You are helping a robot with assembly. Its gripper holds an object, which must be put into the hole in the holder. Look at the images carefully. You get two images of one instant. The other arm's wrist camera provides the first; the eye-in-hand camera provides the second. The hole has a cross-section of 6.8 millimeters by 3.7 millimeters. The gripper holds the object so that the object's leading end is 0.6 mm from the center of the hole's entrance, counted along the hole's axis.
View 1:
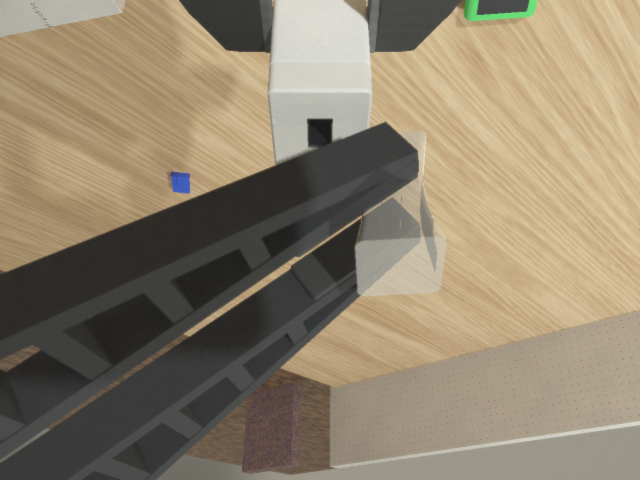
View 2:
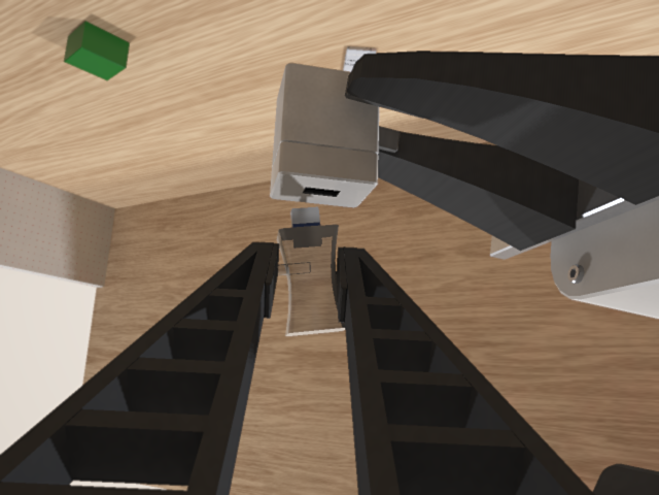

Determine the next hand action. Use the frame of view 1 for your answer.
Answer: Tilt the object's tail end 9° to the far side, pivoting on its leading end. Roll it 5° clockwise, as seen from its tail end. Shift the object 11 mm left and 2 mm to the near side. Then slide it straight in.

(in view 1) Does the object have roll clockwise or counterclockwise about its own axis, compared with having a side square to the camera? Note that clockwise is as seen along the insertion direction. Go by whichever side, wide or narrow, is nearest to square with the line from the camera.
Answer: Clockwise

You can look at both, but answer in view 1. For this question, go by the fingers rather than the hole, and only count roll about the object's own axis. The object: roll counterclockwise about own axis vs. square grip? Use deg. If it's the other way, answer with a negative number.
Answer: -5

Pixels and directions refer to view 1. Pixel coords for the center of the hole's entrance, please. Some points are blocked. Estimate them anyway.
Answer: x=319, y=133

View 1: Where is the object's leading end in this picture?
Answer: x=384, y=142

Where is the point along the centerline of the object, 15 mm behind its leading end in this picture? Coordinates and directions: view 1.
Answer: x=392, y=204

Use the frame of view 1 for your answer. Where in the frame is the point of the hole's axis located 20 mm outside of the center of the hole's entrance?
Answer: x=319, y=230

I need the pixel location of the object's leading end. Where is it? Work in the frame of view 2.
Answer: x=304, y=209

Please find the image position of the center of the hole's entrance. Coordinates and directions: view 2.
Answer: x=321, y=192

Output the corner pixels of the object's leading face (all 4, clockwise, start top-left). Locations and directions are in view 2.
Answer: x=291, y=208, x=318, y=206, x=317, y=210, x=290, y=212

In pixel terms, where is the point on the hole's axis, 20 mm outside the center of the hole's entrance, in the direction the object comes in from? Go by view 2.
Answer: x=316, y=286

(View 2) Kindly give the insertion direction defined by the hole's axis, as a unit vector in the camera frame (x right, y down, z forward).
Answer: [0.05, -0.97, 0.23]

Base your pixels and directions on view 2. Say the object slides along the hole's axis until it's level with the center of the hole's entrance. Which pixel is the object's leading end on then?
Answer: x=304, y=206

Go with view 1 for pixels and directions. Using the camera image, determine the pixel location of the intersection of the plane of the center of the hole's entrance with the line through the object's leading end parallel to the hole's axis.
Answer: x=384, y=139

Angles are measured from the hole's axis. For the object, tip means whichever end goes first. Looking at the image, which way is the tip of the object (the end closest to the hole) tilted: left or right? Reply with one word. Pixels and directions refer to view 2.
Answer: left

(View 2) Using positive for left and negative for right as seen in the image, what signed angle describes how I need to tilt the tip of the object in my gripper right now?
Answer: -9°

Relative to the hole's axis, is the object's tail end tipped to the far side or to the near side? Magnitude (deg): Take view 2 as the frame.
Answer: Far side, 2°

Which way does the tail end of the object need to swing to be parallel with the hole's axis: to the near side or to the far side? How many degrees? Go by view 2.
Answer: Near side, 2°

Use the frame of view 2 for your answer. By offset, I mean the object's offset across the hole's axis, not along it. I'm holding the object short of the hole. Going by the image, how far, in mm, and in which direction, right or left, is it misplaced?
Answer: 3 mm, left
